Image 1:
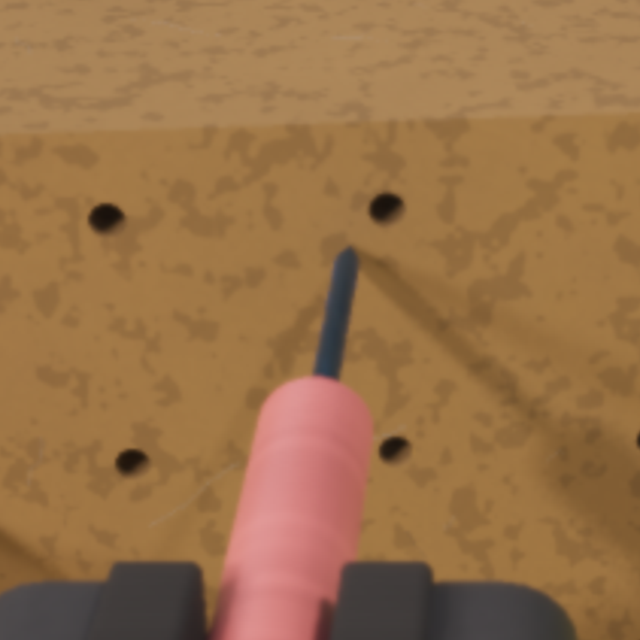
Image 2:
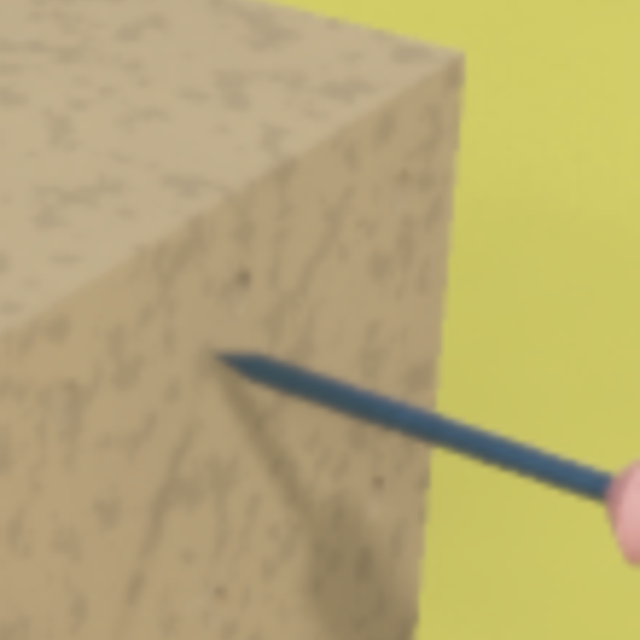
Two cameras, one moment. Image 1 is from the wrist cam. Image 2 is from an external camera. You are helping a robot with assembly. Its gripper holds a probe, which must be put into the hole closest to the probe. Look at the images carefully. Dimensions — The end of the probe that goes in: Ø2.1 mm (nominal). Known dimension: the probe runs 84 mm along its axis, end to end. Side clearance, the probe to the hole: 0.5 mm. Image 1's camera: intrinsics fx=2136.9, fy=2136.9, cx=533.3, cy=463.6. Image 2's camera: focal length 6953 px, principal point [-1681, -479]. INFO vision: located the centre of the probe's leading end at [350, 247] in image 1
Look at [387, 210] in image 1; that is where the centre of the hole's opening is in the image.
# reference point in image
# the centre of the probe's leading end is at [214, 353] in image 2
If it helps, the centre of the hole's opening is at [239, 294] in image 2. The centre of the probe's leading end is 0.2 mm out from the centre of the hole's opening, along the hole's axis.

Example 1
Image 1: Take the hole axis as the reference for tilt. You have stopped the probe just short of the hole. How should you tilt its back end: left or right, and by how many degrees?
Right, 6°
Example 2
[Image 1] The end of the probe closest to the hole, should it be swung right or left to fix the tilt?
It should be swung left.
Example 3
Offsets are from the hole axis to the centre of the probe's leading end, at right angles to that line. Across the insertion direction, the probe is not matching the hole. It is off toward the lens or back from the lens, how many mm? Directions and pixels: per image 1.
Back from the lens, 3.0 mm.
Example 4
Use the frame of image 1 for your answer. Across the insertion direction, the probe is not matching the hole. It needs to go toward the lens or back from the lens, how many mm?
Toward the lens, 3.0 mm.
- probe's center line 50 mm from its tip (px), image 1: [289, 570]
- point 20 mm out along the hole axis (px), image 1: [397, 314]
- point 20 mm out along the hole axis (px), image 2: [527, 377]
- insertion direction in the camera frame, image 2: [-0.74, -0.19, 0.65]
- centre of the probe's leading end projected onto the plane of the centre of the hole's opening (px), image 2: [212, 352]
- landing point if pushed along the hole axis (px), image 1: [350, 246]
